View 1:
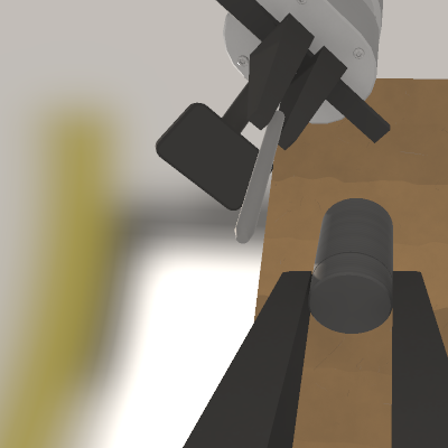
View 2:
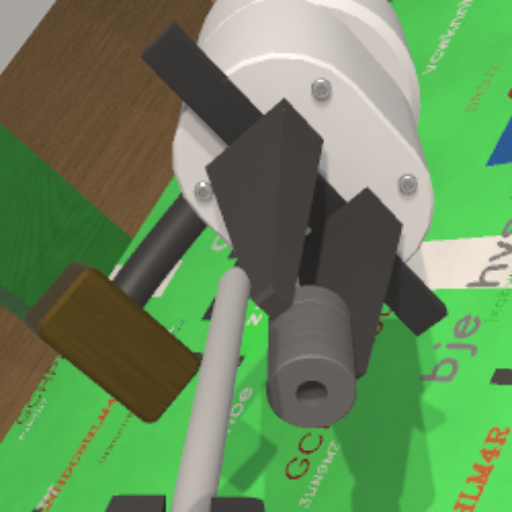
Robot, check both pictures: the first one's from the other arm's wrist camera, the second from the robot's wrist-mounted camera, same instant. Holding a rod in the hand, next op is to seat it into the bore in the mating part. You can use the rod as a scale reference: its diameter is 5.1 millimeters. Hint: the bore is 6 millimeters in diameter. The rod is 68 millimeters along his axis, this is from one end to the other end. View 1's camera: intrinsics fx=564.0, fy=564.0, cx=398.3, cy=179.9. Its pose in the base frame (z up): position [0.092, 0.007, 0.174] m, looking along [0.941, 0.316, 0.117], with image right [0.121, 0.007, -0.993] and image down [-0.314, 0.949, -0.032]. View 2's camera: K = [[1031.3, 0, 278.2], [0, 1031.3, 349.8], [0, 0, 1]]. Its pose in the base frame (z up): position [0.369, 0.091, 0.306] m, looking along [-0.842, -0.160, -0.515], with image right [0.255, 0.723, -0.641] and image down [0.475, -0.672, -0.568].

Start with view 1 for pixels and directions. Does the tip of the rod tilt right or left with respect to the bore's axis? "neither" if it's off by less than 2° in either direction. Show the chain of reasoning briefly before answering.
Tip at [242, 239]
50 mm back along its center line: [270, 141]
If it were straight, that would be at [276, 145]
The difference has a component of 6.8 px left
At about 3.07 px/mm, that's 6.8 / 3.07 = 2.2 mm
Its rear end leans asin(2.2 / 50) = 3° that way, so its tip points right
Final answer: Right

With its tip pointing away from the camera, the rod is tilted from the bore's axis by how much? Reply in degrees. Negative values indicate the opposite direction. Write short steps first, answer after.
Tip at [242, 239]
50 mm back along its center line: [270, 141]
If it were straight, that would be at [276, 145]
The difference has a component of 2.5 px closer to the camera
At about 2.58 px/mm, that's 2.5 / 2.58 = 1.0 mm
Its rear end leans asin(1.0 / 50) = 1° that way, so its tip points farther from the camera
Final answer: 1

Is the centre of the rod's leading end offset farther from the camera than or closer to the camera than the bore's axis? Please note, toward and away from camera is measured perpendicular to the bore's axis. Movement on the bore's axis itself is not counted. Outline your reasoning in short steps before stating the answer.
View 1: tip at [242, 239], bore at [357, 226]
View 2: tip at [236, 275], bore at [311, 393]
Let g be the gap along the axis, d the offset away from view 1's camera, and s the offset to the right in view 1
s ≈ -26.7 mm
In view 1 it looks -5.8 mm out along the axis: 0.61 g - 0.78 d - 0.13 s = -5.8
In view 2 it looks -11.6 mm across the axis (right is positive): 0.56 d + 0.83 s = -11.6
Solving: g = 8.9 mm, d = 18.9 mm
Final answer: Farther
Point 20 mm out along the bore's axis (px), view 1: [361, 181]
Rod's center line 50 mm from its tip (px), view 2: [199, 473]
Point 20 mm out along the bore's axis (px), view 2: [313, 462]
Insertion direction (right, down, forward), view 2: [0.01, -0.55, 0.83]
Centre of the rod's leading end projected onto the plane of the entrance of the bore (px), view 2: [238, 250]
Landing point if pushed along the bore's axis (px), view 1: [234, 260]

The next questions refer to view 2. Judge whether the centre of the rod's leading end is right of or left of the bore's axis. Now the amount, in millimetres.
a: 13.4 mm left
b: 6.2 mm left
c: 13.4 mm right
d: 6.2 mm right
a

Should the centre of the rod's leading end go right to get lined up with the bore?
Yes
